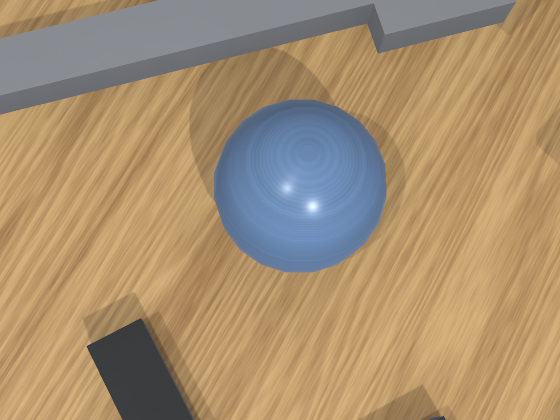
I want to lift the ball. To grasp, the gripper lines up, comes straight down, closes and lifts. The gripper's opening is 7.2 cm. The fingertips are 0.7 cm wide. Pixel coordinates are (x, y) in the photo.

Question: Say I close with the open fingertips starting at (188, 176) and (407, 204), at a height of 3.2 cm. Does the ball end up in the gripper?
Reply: Yes
